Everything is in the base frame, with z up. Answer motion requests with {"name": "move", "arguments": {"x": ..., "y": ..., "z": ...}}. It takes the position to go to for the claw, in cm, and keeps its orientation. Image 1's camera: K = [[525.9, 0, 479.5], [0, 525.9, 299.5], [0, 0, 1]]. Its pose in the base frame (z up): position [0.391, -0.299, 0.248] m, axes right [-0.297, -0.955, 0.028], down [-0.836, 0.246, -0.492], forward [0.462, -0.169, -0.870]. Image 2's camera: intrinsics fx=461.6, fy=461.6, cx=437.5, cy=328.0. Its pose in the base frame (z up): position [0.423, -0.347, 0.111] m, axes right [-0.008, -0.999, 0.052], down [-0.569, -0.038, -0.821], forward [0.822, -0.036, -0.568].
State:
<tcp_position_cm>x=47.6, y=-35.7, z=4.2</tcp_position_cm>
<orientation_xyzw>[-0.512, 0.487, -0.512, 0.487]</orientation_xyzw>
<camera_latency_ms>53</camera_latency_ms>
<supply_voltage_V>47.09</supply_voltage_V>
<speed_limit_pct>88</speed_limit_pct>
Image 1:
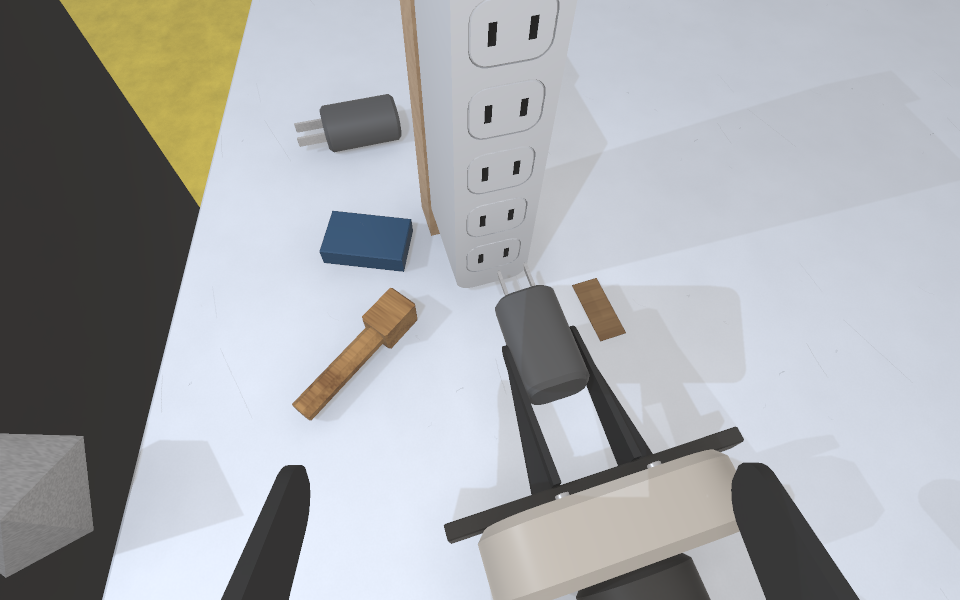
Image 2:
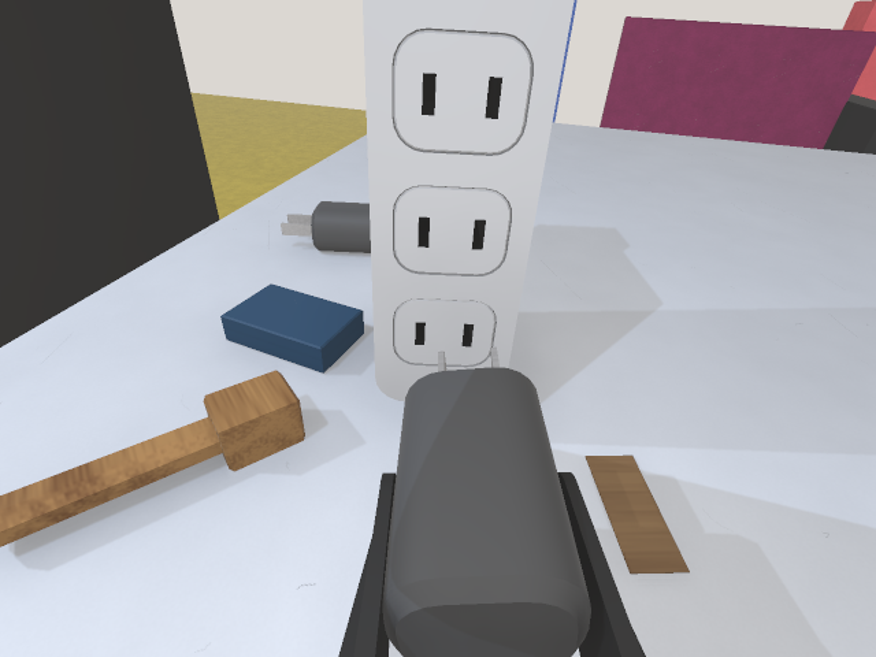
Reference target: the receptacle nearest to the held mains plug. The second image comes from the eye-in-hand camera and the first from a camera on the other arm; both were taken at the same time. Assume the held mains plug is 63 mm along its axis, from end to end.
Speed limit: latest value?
88%

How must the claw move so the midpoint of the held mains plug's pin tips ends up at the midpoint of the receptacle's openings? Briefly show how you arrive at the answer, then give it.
Now at x=47.6, y=-35.7, z=4.2
Move by x=1.0, y=0.6, z=0.0
x: 47.6 + 1.0 = 48.6
y: -35.7 + 0.6 = -35.1
z: 4.2 + 0.0 = 4.2
=> {"name": "move", "arguments": {"x": 48.6, "y": -35.1, "z": 4.2}}
